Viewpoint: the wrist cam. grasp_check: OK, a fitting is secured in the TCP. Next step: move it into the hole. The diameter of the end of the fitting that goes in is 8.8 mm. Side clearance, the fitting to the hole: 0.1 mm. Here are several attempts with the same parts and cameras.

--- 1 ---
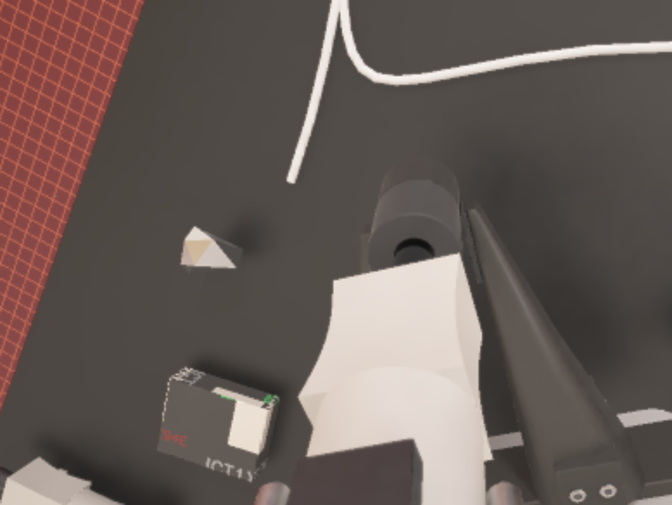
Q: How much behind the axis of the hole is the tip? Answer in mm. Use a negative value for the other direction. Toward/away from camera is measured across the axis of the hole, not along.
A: 0
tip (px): (414, 263)

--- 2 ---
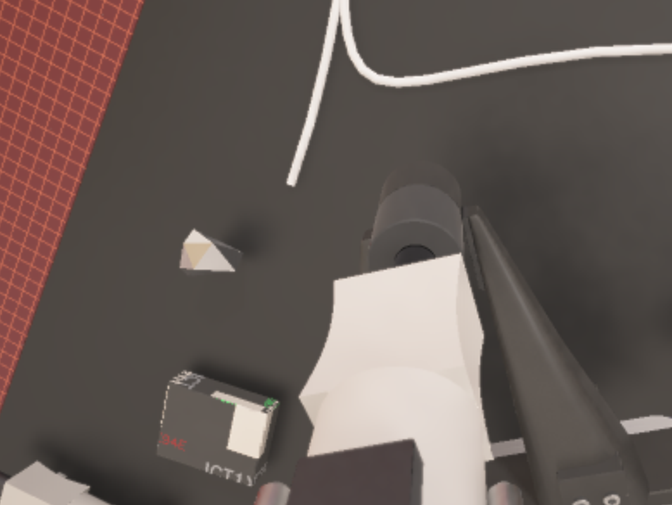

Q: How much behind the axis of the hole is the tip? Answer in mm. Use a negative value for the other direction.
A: 0
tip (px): (415, 263)

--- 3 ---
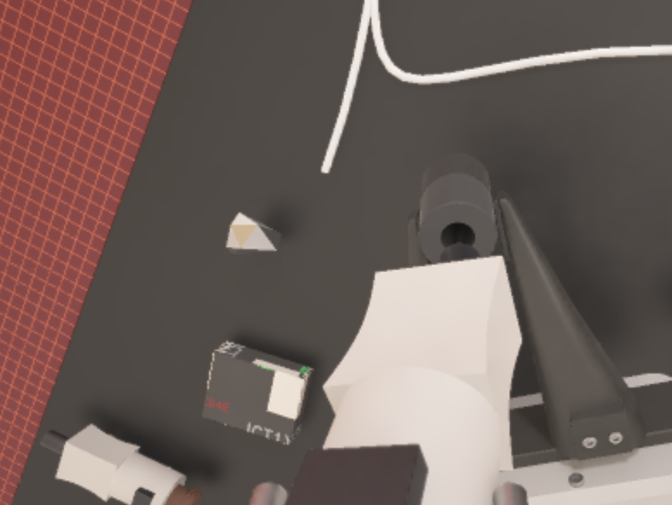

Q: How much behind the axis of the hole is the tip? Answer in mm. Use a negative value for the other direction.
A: -11
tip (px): (461, 260)

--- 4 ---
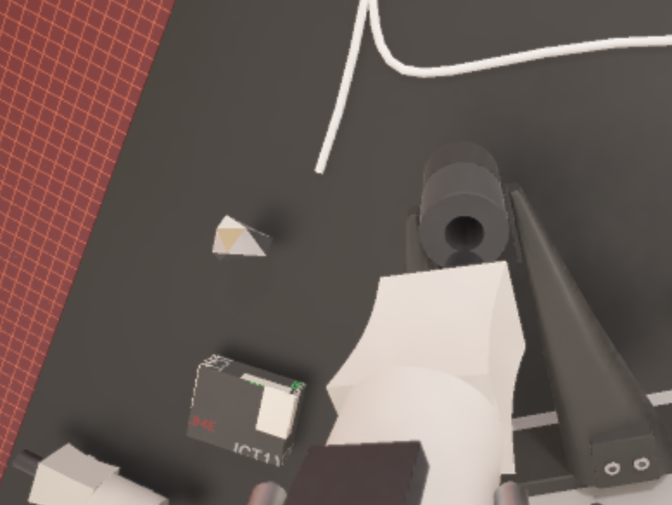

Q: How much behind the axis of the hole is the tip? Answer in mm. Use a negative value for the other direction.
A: 2
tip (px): (465, 267)

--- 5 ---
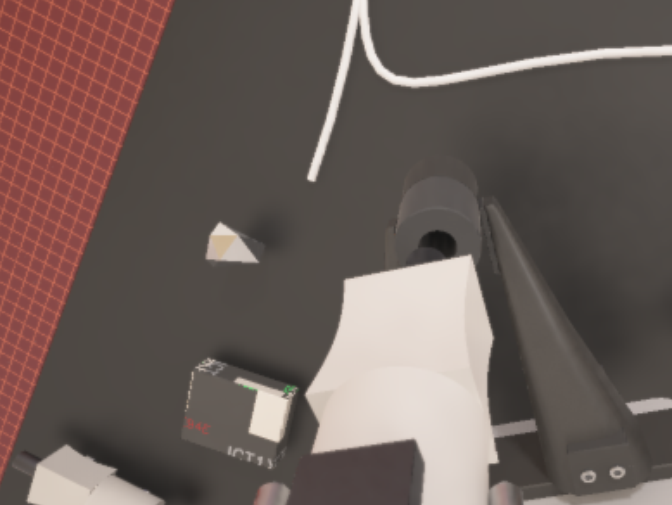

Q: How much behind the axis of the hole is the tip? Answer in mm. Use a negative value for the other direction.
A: -3
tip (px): (426, 264)

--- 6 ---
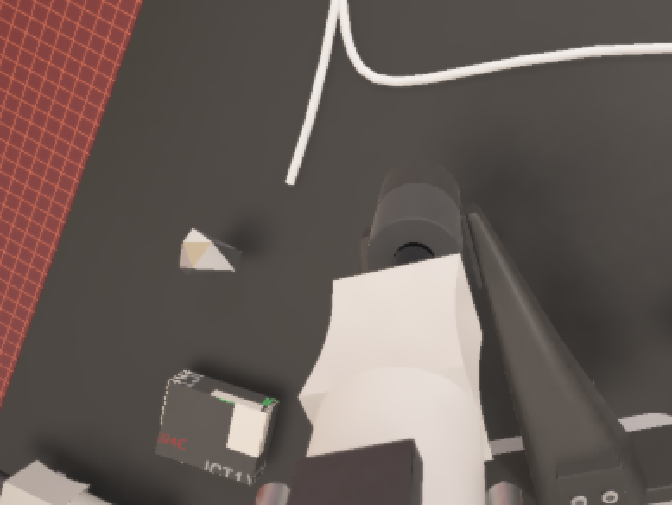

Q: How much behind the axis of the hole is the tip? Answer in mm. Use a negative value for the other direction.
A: 0
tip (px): (414, 263)

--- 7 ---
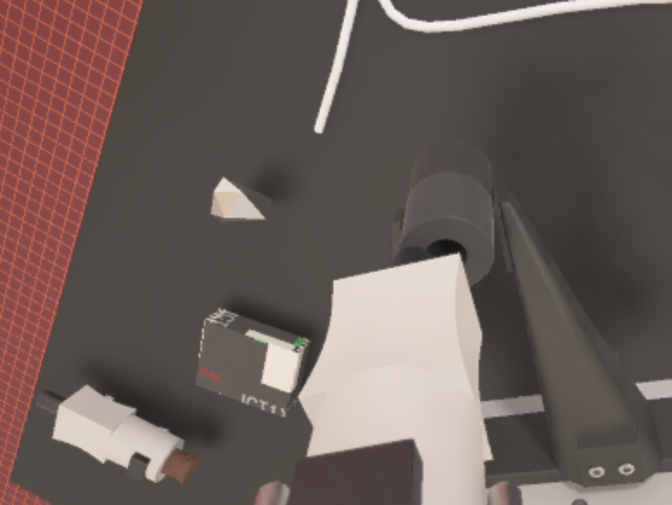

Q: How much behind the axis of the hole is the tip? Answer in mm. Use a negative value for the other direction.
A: 1
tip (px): (414, 263)

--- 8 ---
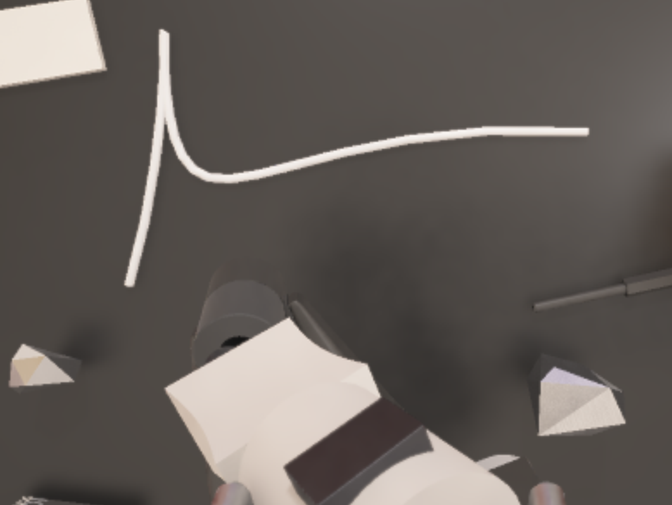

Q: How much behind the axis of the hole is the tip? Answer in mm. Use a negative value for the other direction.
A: -7
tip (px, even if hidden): (225, 366)
